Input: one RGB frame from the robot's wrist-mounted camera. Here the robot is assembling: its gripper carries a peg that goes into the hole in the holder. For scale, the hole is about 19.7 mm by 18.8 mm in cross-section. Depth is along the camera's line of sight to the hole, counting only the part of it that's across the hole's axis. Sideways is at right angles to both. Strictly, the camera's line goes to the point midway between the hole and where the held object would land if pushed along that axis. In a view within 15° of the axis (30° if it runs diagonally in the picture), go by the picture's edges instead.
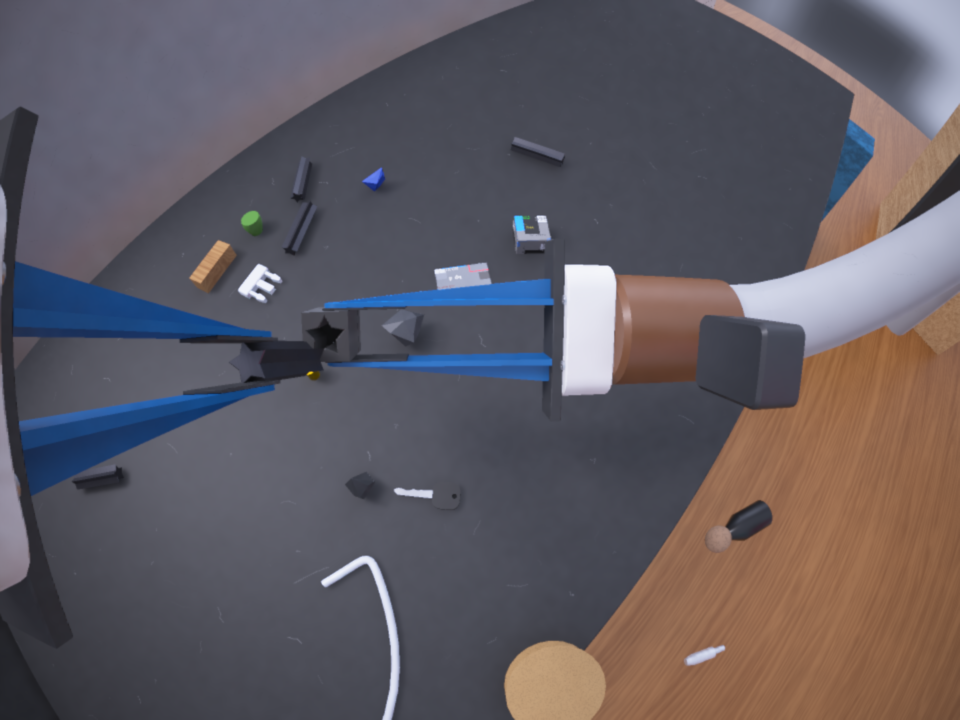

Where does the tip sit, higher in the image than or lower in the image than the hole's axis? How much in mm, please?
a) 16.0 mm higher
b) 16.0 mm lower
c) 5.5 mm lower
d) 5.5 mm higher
c
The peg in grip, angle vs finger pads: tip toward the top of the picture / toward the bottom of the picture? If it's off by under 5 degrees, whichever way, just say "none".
none
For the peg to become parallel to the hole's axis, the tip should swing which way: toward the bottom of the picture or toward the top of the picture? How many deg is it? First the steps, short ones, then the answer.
Tip at (310, 358)
50 mm back along its center line: (265, 362)
If it were straight, that would be at (278, 381)
The difference has a component of 23.6 px toward the top of the picture
At about 2.48 px/mm, that's 23.6 / 2.48 = 9.5 mm
Its tail end leans asin(9.5 / 50) = 11° that way, so its tip points toward the bottom of the picture
So: up, 11 degrees
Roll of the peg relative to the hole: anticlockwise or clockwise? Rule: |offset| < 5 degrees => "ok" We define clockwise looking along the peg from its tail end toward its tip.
anticlockwise
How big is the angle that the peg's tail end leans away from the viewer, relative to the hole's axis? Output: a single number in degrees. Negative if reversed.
+1
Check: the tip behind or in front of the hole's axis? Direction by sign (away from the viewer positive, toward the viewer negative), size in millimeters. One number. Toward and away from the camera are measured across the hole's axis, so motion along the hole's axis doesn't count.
+11.5
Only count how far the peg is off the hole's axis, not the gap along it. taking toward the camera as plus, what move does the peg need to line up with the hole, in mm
+11.5 mm
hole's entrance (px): (325, 336)
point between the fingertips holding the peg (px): (261, 361)
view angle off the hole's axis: 16 degrees
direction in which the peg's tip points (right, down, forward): [0.02, -0.03, 1.00]
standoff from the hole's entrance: 3.5 mm
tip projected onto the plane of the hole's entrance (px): (312, 357)
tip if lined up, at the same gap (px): (323, 337)
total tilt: 11 degrees
